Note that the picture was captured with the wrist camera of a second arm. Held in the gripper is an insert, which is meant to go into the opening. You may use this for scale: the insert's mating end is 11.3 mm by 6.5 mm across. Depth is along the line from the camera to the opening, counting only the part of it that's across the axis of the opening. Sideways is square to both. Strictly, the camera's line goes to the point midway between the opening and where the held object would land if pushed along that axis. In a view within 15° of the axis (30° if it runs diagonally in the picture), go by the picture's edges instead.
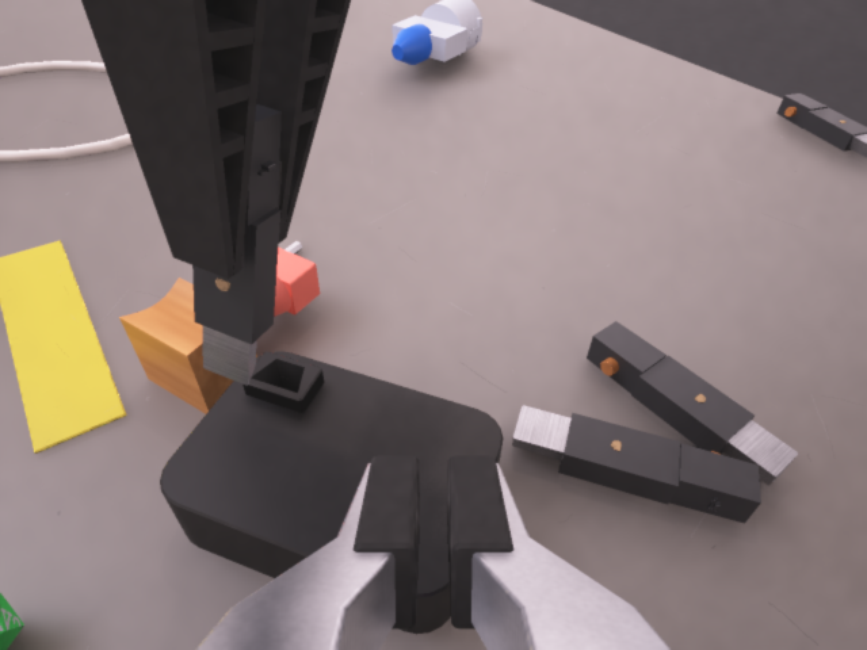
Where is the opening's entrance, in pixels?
[282, 374]

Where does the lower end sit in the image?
[233, 369]

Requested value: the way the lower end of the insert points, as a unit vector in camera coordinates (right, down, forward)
[-0.21, 0.80, 0.57]

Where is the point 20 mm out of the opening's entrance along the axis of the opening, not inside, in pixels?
[268, 313]

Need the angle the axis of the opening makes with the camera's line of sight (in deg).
43°

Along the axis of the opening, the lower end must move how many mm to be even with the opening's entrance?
7.4 mm

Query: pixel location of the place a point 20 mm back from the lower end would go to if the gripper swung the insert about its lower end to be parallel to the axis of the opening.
[213, 303]

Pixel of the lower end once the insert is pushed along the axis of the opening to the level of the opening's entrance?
[240, 390]

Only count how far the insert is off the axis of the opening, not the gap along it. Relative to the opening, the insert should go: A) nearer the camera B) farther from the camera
B

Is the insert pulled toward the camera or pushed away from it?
pulled

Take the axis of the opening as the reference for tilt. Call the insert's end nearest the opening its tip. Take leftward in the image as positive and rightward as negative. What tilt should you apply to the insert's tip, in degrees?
-13°

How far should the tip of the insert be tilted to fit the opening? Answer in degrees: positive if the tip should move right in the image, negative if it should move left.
+13°

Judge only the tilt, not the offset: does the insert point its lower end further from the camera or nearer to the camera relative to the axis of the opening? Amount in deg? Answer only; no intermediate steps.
nearer, 4°

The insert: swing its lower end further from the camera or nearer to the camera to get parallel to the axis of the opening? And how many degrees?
further, 4°
